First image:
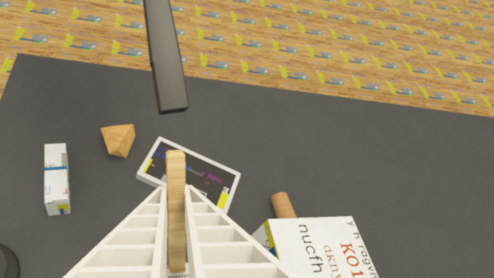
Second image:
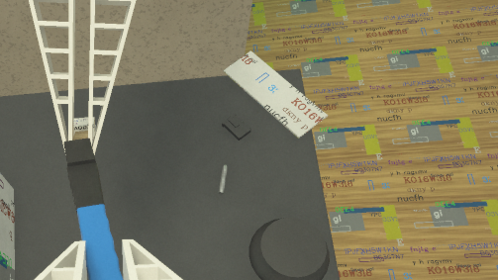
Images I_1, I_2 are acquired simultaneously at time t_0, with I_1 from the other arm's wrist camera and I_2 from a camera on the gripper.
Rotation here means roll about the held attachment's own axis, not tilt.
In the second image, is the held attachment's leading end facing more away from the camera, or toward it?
away
